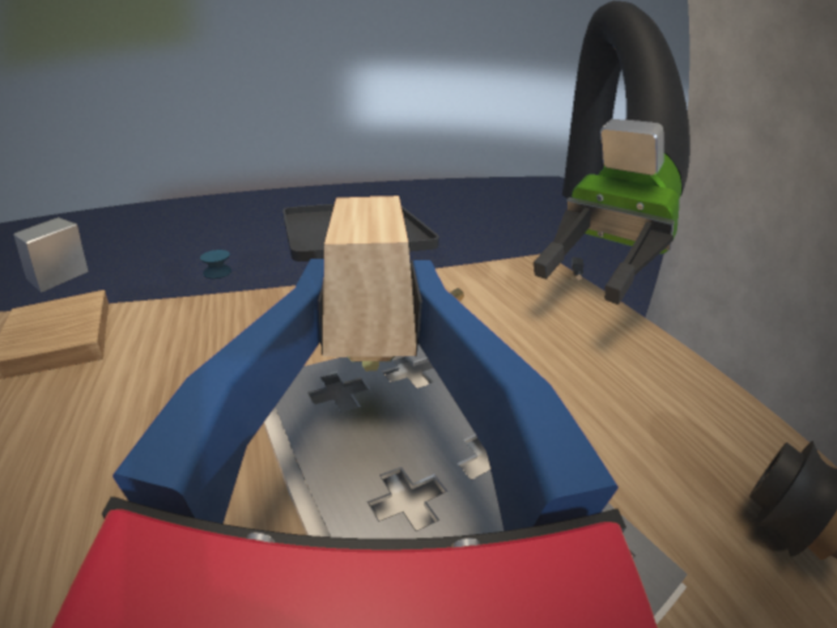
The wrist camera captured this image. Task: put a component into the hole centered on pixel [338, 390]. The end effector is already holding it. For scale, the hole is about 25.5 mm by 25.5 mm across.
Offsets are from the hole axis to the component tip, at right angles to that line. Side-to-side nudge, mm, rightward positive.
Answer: -14.4 mm
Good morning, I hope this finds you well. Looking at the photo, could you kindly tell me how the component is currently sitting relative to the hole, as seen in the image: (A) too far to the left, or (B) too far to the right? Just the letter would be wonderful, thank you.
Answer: B
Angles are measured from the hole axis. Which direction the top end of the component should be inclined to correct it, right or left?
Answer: It should be inclined to the right.
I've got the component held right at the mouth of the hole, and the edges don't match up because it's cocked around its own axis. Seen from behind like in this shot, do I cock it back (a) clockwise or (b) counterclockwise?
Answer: b
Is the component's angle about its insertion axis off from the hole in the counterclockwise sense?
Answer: No.
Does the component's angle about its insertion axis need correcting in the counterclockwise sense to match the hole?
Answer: Yes.
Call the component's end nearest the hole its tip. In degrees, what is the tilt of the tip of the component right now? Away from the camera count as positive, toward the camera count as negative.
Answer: +4°
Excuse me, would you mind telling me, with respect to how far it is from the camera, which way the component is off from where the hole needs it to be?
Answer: Too far from the camera
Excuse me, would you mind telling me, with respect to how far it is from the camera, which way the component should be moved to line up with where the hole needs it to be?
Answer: Nearer the camera
